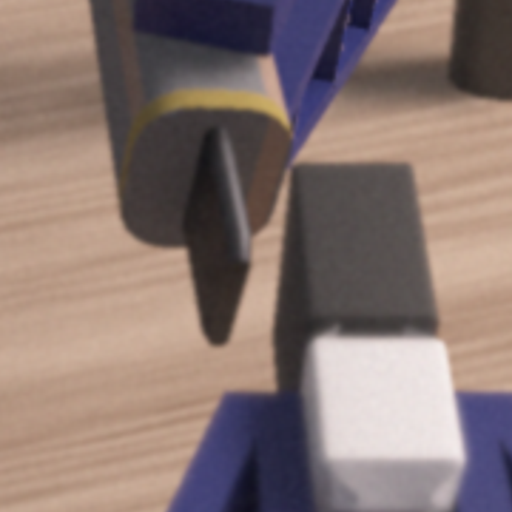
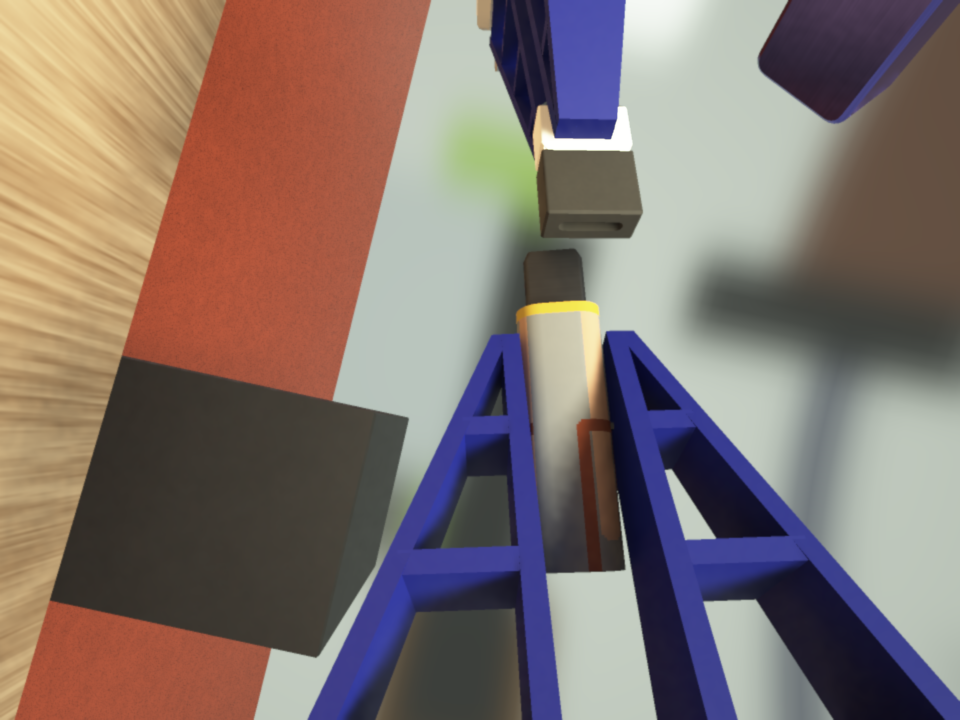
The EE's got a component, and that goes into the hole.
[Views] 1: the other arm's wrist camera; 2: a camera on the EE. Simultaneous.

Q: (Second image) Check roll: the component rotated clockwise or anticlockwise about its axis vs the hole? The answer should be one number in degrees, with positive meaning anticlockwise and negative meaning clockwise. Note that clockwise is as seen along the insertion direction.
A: 8
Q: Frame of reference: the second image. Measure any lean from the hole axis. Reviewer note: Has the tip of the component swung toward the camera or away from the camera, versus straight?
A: The tip has swung 6° toward the camera.
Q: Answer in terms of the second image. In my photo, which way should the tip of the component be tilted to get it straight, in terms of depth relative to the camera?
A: Away from the camera
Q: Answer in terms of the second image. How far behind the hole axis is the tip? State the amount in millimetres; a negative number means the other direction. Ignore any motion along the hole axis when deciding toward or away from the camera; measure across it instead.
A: 4.9
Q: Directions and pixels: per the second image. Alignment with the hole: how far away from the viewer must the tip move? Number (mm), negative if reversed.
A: -4.9
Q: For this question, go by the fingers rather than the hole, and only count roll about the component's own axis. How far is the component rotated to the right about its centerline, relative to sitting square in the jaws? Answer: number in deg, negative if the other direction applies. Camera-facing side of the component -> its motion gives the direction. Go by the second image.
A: -6
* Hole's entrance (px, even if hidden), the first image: (337,252)
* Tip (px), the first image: (229,304)
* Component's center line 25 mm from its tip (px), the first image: (180,55)
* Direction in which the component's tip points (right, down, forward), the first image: [0.10, 0.79, -0.60]
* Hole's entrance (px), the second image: (590,226)
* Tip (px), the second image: (551,252)
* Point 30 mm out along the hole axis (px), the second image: (611,403)
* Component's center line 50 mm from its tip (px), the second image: (576,564)
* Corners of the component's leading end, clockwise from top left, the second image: (527,251), (576,248), (575,252), (527,256)
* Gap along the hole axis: 0.6 mm
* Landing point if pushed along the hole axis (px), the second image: (551,249)
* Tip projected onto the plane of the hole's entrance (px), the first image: (229,311)
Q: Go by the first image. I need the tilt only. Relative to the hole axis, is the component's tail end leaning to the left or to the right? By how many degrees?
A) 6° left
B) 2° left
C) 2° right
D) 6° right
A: A
